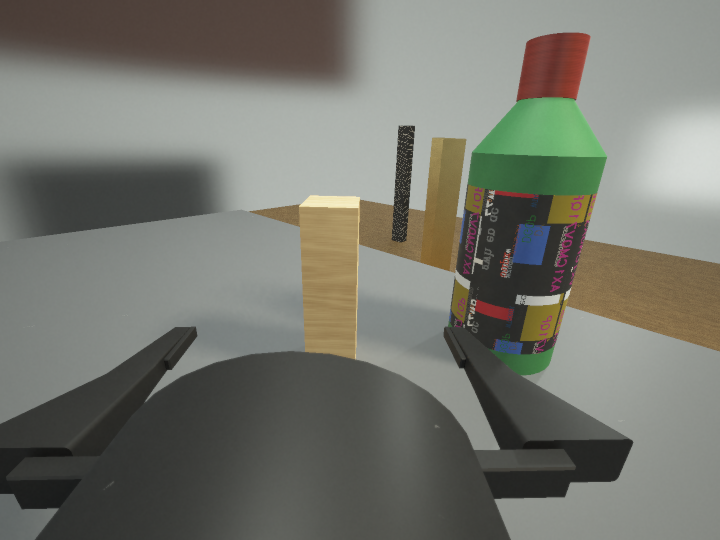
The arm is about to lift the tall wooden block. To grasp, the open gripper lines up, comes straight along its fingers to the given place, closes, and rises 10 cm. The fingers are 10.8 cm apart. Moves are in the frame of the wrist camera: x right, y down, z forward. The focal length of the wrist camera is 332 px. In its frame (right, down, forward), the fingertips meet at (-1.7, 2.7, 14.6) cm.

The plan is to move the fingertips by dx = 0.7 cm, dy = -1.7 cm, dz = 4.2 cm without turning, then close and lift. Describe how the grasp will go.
It's held firmly, and lifts cleanly.

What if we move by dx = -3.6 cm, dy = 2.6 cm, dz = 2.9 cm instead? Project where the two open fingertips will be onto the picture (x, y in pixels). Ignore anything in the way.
(154, 371) and (362, 370)

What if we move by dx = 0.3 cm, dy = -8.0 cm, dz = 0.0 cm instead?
(204, 146) and (450, 152)

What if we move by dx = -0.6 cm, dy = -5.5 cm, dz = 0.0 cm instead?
(183, 204) and (430, 209)
